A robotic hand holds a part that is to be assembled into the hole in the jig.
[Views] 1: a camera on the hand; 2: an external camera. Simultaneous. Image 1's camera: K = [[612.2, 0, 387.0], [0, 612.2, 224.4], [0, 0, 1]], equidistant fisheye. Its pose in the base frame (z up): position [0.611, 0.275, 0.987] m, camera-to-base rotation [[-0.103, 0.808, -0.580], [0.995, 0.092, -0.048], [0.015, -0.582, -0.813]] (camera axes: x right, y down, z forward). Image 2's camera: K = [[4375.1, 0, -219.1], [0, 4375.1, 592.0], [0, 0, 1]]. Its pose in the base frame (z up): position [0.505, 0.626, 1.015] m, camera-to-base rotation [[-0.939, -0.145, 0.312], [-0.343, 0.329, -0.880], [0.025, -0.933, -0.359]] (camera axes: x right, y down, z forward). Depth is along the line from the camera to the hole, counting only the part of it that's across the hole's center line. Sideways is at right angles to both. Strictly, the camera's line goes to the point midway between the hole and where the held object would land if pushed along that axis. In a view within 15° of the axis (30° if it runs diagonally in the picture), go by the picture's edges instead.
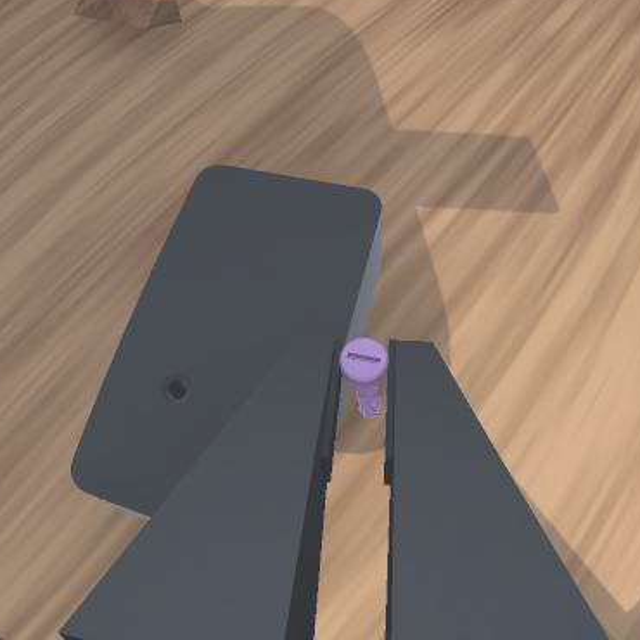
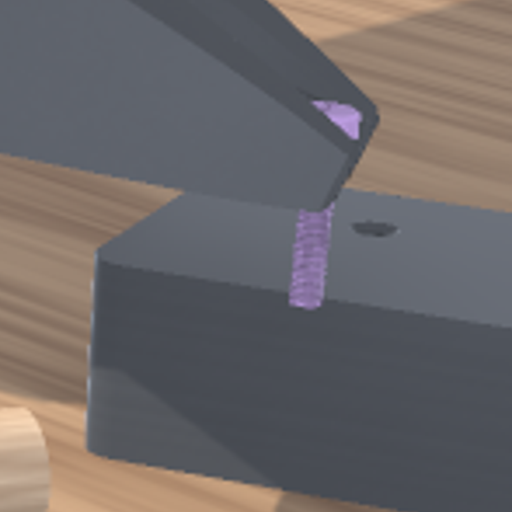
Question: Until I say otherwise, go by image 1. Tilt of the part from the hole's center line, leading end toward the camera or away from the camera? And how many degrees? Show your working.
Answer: Leading end at (369, 409)
10 mm back along its center line: (366, 381)
If it were straight, that would be at (368, 384)
The difference has a component of 3.4 px away from the camera
At about 7.48 px/mm, that's 3.4 / 7.48 = 0.5 mm
Its top leans asin(0.5 / 10) = 3° that way, so its leading end points toward the camera
Answer: Toward, 3°

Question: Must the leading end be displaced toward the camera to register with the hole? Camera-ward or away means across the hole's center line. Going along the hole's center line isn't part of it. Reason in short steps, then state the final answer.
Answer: Image 1: leading end at (369, 409), hole at (175, 388)
Image 2: leading end at (305, 303), hole at (374, 229)
Let g be the gap along the axis, d the offset away from image 1's camera, and s the offset to the right in image 1
s ≈ 24.2 mm
In image 1 it looks -19.5 mm out along the axis: 0.45 g + 0.86 d - 0.25 s = -19.5
In image 2 it looks -6.7 mm out along the axis: 0.96 g + 0.11 d - 0.25 s = -6.7
Solving: g = 1.2 mm, d = -16.3 mm
Answer: No

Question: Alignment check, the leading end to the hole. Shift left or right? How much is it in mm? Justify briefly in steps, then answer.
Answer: Leading end at (369, 409), hole at (175, 388)
Gap along the axis ≈ 1.2 mm
Pushed straight in, it lands at (369, 411)
Its miss has a component of 165.3 px right
Scale that way ≈ 6.83 px/mm
Offset = 165.3 / 6.83 = 24.2 mm
Answer: Left, 24.2 mm
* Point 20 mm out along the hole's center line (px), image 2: (390, 15)
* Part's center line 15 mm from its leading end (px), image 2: (324, 133)
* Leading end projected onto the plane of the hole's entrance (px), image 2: (304, 316)

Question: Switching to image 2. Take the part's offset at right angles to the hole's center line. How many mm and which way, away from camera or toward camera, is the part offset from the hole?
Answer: 28.6 mm toward the camera.

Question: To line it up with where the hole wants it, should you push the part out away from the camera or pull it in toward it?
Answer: Push out
